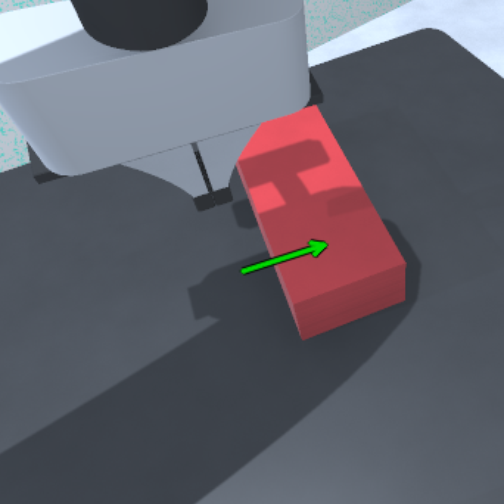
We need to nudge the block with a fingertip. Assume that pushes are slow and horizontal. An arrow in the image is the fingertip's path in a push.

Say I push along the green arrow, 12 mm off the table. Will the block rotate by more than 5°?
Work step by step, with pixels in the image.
The push goes from [243, 271] to [324, 245].
In the image, it goes mostly right.
The center of mass is at [306, 202]. Projected to the push's height, it's at [308, 210].
The push's line passes below the center of mass.
Pushing right, below the center of mass, turns it counterclockwise.
Answer: Yes
